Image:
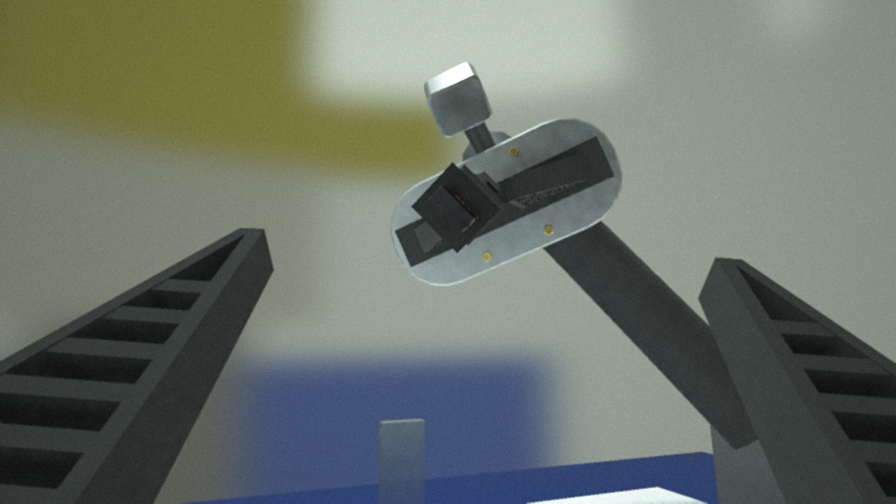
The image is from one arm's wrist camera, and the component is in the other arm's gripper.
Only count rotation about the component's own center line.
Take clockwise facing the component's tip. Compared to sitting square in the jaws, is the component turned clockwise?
No
